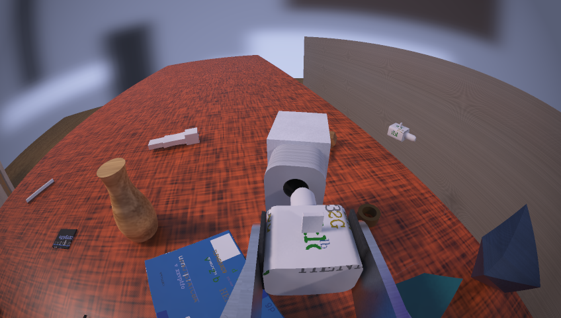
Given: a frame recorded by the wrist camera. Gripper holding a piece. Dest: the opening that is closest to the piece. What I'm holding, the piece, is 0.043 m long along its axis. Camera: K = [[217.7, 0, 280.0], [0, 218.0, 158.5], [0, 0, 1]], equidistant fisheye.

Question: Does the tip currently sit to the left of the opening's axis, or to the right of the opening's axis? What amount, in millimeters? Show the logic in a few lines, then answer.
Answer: Tip at [302, 193], opening at [295, 189]
Gap along the axis ≈ 2.9 mm
Pushed straight in, it lands at [302, 189]
Its miss has a component of 6.5 px to the right
Scale that way ≈ 2.24 px/mm
Offset = 6.5 / 2.24 = 2.9 mm
=> Right, 2.9 mm
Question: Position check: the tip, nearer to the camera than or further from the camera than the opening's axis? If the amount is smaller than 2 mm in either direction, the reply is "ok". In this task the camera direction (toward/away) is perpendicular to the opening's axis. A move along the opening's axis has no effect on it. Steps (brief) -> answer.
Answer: Tip at [302, 193], opening at [295, 189]
Gap along the axis ≈ 2.9 mm
Pushed straight in, it lands at [302, 189]
Its miss has a component of 0.2 px nearer to the camera
Scale that way ≈ 1.71 px/mm
Offset = 0.2 / 1.71 = 0.1 mm
=> ok
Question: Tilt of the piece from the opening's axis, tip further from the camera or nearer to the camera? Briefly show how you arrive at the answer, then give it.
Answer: Tip at [302, 193]
30 mm back along its center line: [308, 249]
If it were straight, that would be at [296, 251]
The difference has a component of 3.2 px nearer to the camera
At about 1.63 px/mm, that's 3.2 / 1.63 = 2.0 mm
Its rear end leans asin(2.0 / 30) = 4° that way, so its tip points further from the camera
=> Further
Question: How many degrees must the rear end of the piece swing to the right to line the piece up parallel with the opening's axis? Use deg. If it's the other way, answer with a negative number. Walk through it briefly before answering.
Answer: Tip at [302, 193]
30 mm back along its center line: [308, 249]
If it were straight, that would be at [296, 251]
The difference has a component of 12.3 px to the right
At about 2.99 px/mm, that's 12.3 / 2.99 = 4.1 mm
Its rear end leans asin(4.1 / 30) = 8° that way, so its tip points to the left
=> -8
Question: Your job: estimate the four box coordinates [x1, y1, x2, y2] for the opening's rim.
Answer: [284, 179, 307, 198]
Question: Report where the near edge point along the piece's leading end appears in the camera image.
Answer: [302, 187]
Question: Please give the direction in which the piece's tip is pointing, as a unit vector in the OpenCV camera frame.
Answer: [0.00, -0.48, 0.87]
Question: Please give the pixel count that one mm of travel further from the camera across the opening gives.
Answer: 1.7
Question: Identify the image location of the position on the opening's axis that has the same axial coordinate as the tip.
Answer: [295, 193]
